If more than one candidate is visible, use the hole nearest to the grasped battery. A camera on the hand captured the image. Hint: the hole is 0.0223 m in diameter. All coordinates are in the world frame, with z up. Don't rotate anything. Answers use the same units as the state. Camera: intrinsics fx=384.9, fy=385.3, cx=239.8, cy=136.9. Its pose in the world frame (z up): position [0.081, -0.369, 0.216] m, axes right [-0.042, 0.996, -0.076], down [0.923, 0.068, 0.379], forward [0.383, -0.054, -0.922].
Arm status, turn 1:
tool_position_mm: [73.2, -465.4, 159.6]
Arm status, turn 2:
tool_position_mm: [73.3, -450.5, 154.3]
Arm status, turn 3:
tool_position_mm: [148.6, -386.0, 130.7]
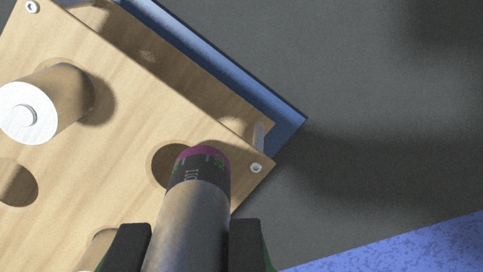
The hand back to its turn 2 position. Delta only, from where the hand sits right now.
[-75.3, -64.5, 23.6]
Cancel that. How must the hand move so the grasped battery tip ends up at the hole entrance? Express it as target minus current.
[4.4, -10.9, -7.1]
